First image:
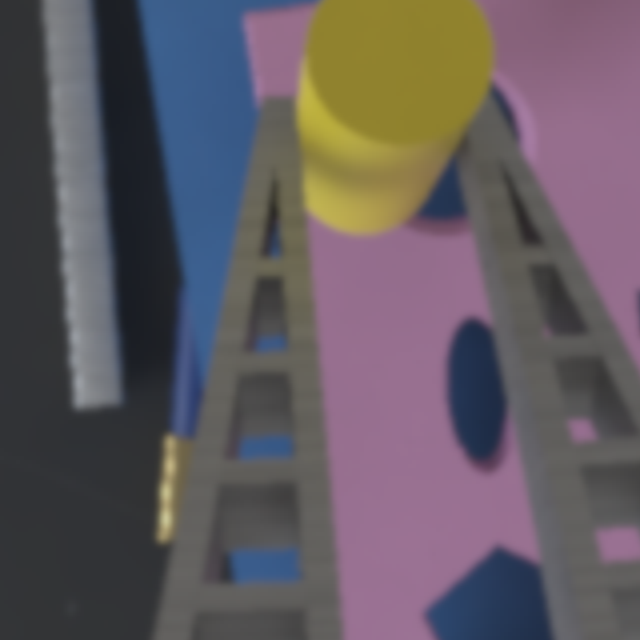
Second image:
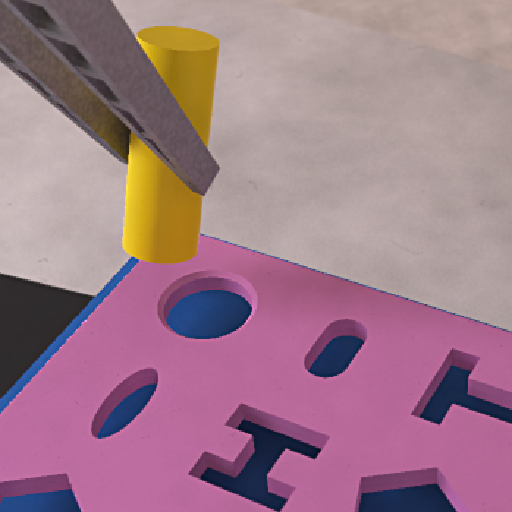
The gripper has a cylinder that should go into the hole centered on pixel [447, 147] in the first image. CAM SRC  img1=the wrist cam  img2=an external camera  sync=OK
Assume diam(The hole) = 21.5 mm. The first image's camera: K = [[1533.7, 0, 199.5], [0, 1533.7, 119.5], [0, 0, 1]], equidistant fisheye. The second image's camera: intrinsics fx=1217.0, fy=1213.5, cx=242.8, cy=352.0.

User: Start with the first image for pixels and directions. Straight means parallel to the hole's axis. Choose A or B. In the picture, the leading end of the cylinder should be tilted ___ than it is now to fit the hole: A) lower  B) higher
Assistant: B

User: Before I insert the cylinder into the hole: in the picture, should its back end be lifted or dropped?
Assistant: Dropped

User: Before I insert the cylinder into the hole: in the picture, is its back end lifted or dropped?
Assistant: Lifted

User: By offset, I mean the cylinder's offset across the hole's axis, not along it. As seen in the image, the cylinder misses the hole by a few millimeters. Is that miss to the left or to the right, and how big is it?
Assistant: To the left, 12.4 mm

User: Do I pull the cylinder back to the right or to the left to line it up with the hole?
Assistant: right
